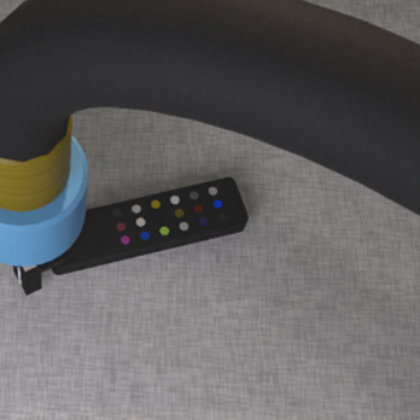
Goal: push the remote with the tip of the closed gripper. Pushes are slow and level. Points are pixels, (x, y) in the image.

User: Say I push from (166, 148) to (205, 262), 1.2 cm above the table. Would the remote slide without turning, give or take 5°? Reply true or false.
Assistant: false
